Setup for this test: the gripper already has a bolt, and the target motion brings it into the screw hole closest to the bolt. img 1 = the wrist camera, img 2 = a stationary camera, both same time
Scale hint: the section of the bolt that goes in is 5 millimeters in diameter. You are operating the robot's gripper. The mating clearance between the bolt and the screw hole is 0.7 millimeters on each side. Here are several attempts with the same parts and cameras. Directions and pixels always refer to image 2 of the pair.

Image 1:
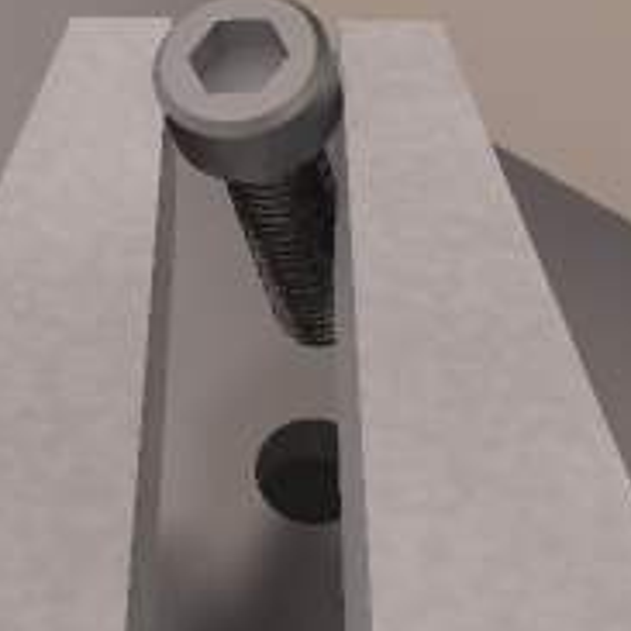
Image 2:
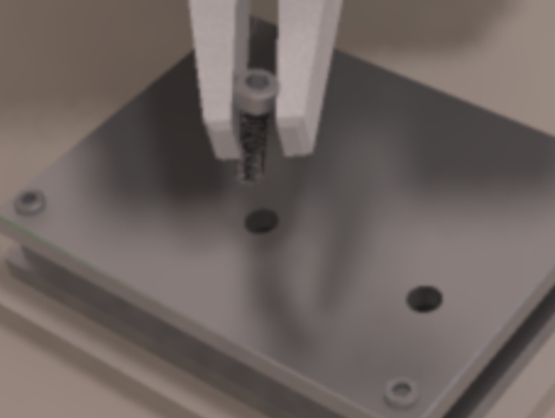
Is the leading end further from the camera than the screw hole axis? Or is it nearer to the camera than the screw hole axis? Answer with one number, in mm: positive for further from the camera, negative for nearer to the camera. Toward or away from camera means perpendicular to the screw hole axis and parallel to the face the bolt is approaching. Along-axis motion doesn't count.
-2.3
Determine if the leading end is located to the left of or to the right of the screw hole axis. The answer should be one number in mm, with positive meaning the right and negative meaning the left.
-0.6
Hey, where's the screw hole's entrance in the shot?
[261, 221]
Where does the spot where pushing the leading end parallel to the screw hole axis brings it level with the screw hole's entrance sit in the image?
[259, 230]

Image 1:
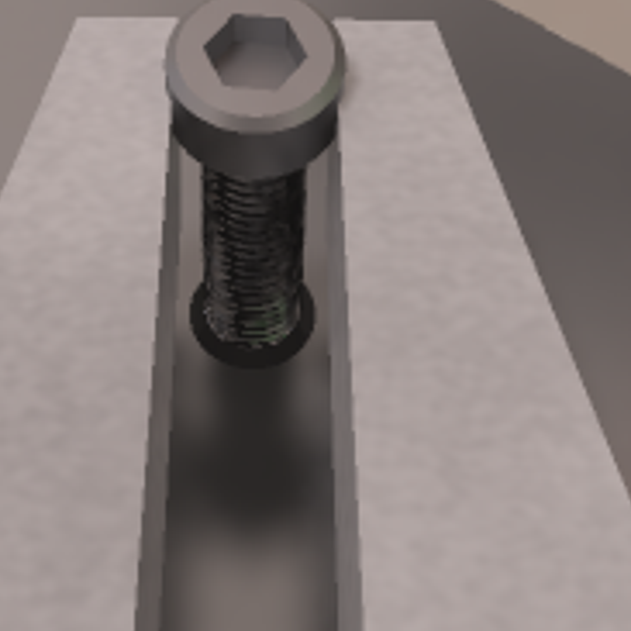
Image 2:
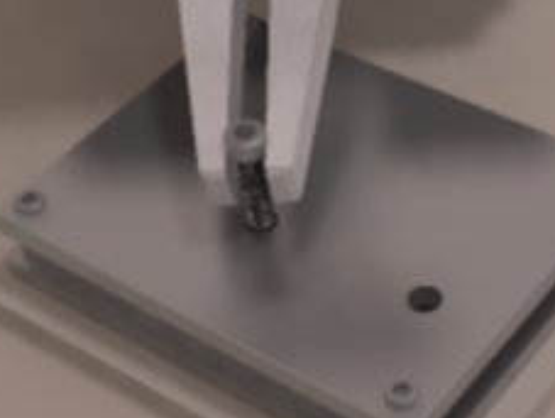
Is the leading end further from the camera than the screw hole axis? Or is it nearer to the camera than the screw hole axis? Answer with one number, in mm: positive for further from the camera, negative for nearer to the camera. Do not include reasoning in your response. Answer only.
0.0
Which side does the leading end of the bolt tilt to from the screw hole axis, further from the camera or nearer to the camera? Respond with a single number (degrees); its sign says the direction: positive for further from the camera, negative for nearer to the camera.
0
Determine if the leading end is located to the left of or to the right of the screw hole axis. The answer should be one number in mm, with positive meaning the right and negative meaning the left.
0.0
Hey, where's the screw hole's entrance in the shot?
[261, 221]
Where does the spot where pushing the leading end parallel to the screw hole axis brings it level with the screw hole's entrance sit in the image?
[261, 221]

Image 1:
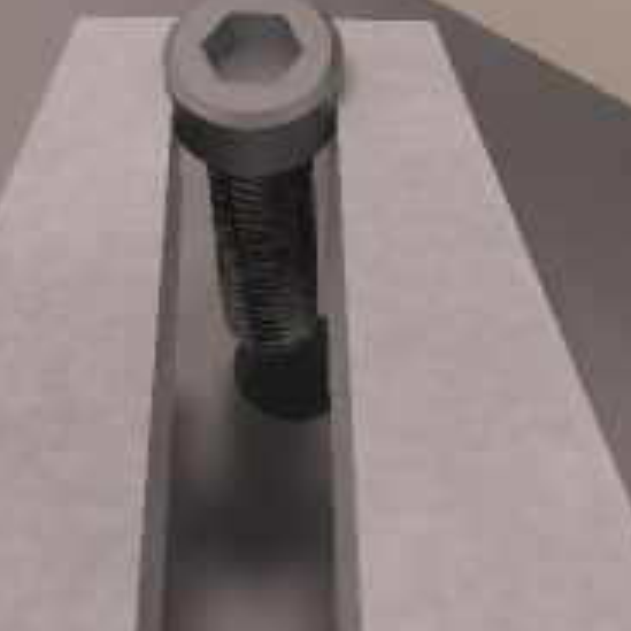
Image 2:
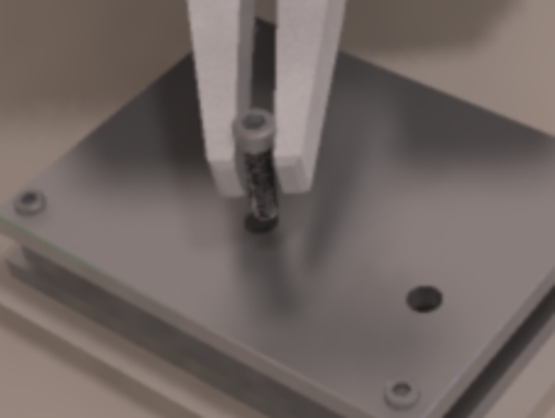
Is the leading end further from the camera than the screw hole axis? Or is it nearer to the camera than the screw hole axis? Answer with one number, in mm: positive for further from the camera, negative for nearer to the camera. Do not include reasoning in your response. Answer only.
-1.2
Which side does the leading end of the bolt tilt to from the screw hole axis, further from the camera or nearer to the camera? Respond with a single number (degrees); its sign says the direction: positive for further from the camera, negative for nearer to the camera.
1
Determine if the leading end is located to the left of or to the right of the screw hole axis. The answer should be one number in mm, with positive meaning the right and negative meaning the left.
1.1
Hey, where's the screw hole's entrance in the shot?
[261, 221]
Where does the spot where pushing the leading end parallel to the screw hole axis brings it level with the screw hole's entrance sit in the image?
[267, 224]

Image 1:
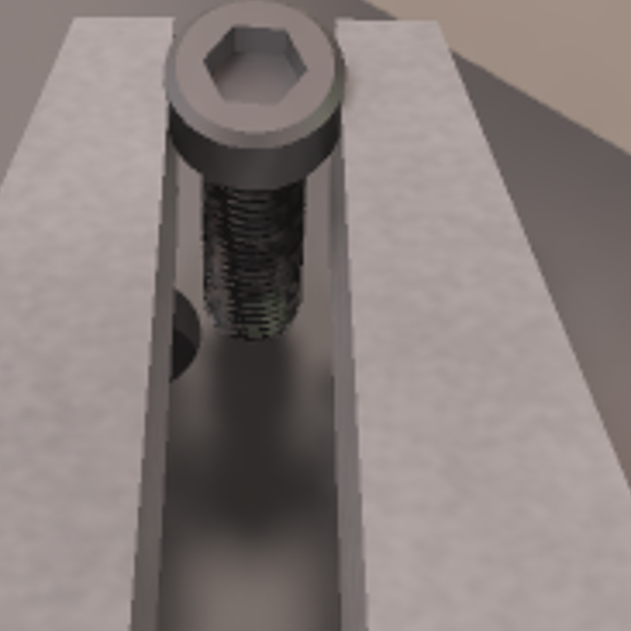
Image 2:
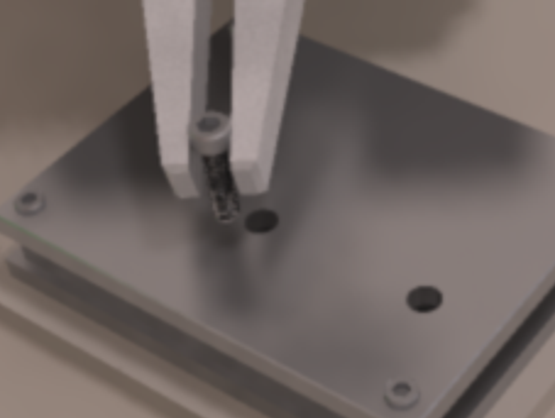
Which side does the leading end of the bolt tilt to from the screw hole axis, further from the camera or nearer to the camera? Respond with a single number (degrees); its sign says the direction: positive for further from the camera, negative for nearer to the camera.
0
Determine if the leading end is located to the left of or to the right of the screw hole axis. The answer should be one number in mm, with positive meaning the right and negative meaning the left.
-5.8
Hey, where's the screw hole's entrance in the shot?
[261, 221]
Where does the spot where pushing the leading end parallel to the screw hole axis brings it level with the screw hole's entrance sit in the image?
[229, 224]

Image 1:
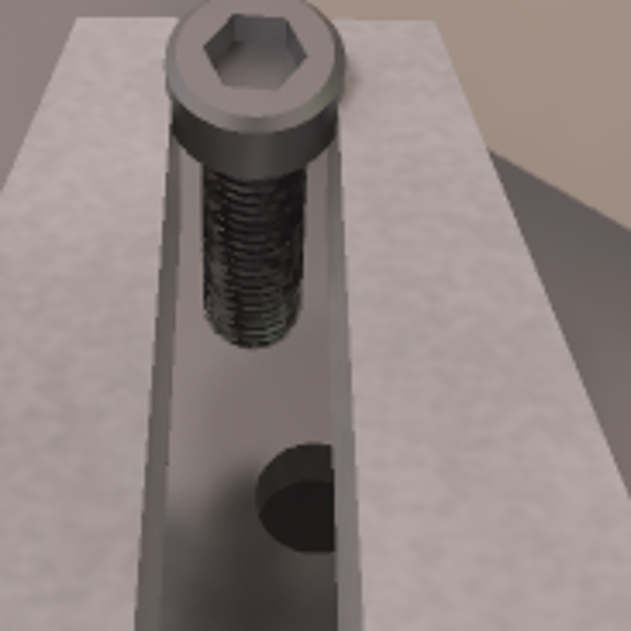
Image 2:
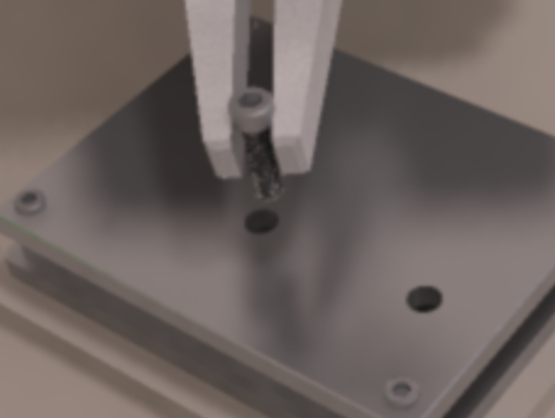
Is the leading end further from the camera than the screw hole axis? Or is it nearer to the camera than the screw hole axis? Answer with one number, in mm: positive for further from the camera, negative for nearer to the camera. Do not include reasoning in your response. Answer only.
-5.5
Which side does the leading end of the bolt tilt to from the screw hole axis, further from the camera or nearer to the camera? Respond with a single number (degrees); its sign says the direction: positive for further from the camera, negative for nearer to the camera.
1
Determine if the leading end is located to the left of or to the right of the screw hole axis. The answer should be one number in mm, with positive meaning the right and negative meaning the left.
2.3
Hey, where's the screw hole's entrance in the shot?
[261, 221]
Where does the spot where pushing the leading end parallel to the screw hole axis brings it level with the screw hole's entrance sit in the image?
[277, 239]

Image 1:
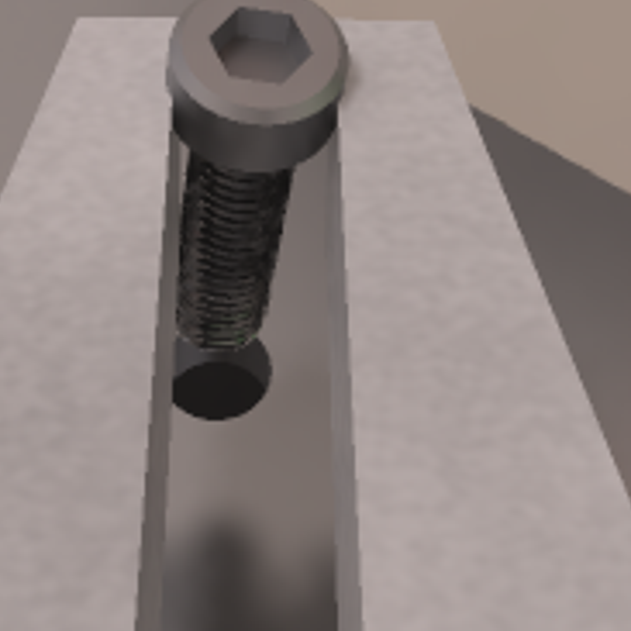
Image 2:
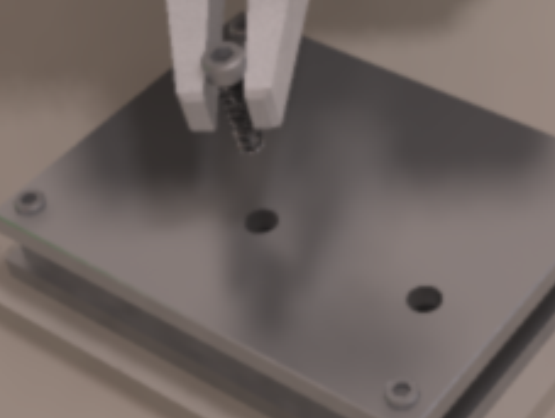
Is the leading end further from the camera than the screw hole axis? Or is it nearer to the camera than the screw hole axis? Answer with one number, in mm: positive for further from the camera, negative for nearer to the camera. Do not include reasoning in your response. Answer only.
4.6
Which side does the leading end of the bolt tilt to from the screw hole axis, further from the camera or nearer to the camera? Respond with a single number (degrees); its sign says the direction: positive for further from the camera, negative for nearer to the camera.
1
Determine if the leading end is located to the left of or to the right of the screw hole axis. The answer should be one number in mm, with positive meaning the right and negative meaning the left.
0.7
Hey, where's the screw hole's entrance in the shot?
[261, 221]
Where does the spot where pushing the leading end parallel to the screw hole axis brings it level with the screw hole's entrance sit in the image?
[262, 203]
